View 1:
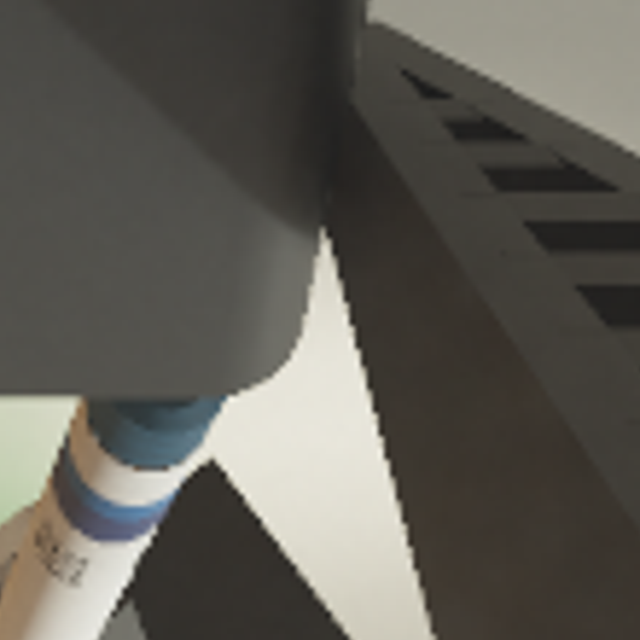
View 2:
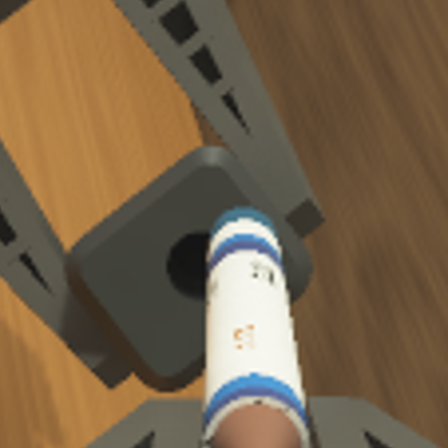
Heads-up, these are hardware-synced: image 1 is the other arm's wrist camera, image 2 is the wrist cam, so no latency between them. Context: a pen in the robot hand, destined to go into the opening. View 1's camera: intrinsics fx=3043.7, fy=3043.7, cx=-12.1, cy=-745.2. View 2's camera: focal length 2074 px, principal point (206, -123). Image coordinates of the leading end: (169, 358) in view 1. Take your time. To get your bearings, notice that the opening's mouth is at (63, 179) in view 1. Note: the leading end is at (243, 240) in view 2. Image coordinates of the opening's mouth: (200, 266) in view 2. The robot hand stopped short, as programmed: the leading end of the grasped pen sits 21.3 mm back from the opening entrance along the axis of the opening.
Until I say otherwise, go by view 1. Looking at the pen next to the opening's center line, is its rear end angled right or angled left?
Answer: left
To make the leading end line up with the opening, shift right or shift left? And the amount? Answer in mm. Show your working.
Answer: Leading end at (169, 358), opening at (63, 179)
Gap along the axis ≈ 21.3 mm
Pushed straight in, it lands at (189, 186)
Its miss has a component of 126.3 px right
Scale that way ≈ 21.49 px/mm
Offset = 126.3 / 21.49 = 5.9 mm
Final answer: left, 5.9 mm
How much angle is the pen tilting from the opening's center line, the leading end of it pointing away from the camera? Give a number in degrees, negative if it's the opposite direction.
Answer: -5
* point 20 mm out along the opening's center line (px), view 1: (56, 342)
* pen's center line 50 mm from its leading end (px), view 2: (250, 351)
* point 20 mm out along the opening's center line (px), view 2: (200, 277)
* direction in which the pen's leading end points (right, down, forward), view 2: [0.01, 0.00, 1.00]
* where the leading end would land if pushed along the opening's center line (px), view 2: (240, 231)
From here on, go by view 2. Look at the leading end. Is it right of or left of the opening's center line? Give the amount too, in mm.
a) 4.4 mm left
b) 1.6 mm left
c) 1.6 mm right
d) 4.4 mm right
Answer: d
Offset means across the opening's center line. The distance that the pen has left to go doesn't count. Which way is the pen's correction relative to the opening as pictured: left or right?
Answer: Left
